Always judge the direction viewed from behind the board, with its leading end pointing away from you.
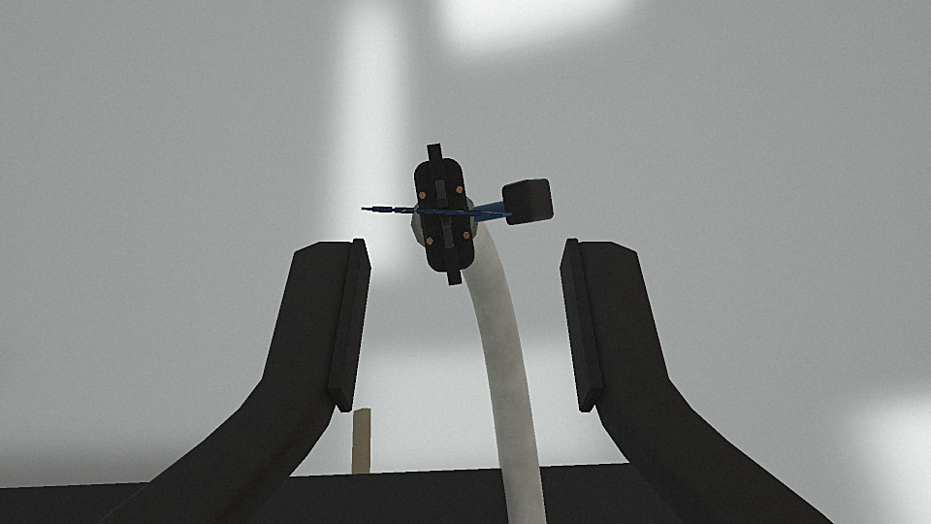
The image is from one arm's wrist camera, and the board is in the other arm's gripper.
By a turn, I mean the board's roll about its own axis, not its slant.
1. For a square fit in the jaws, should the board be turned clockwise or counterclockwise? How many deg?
12° clockwise
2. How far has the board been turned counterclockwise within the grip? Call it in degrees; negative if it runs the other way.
12
